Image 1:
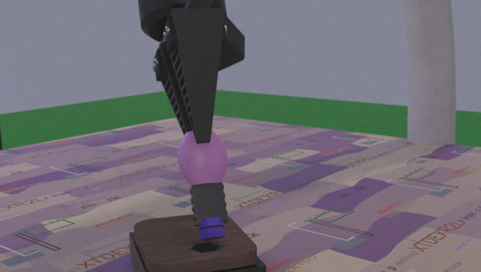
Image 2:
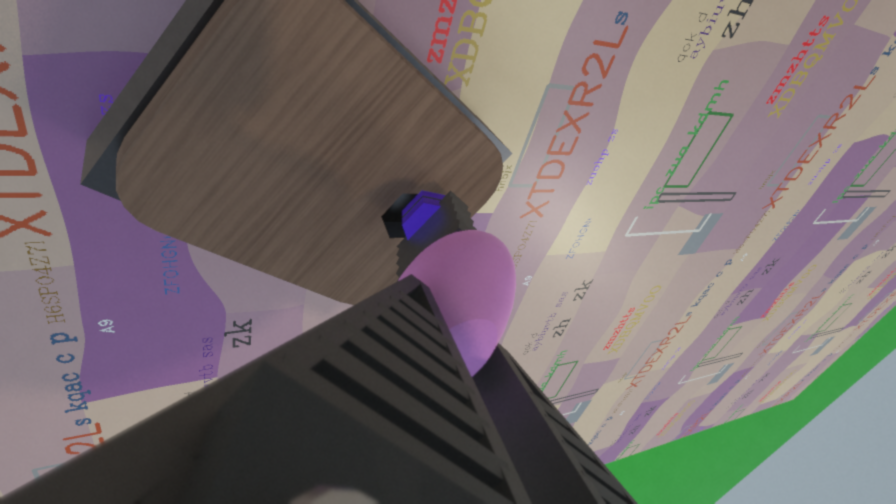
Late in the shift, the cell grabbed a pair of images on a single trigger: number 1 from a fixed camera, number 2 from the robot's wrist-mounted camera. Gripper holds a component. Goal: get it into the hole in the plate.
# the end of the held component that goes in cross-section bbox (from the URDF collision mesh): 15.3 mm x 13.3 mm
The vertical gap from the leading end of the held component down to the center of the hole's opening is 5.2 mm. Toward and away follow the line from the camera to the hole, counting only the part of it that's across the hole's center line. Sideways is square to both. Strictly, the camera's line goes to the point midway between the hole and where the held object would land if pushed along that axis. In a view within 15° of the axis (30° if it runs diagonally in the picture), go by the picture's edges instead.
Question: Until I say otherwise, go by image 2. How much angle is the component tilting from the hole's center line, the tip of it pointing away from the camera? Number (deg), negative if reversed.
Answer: +26

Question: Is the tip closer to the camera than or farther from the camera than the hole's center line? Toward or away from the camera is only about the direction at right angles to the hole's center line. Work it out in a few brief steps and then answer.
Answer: Image 2: tip at [430, 215], hole at [410, 216]
Image 1: tip at [213, 238], hole at [205, 247]
Let g be the gap along the axis, d the offset away from image 2's camera, and s the offset to the right in image 2
s ≈ 4.8 mm
In image 2 it looks 2.5 mm out along the axis: 0.68 g + 0.73 d - 0.02 s = 2.5
In image 1 it looks 5.1 mm out along the axis: 0.93 g - 0.35 d - 0.04 s = 5.1
Solving: g = 5.2 mm, d = -1.3 mm
So: Closer

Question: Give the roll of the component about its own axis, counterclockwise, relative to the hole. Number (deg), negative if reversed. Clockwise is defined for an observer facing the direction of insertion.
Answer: 0

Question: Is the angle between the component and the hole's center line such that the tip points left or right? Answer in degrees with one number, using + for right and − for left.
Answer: +8

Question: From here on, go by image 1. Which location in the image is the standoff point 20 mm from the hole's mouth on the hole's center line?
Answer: [204, 214]

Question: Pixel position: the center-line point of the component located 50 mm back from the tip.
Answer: [202, 156]

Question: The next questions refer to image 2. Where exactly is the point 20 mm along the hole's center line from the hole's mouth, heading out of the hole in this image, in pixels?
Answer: [437, 263]

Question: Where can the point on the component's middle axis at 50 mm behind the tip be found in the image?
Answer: [444, 308]

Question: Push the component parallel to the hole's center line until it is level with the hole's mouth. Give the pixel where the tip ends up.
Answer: [423, 204]

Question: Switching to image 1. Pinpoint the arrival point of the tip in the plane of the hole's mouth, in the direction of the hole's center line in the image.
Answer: [213, 246]

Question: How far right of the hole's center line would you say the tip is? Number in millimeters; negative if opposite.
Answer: +4.9
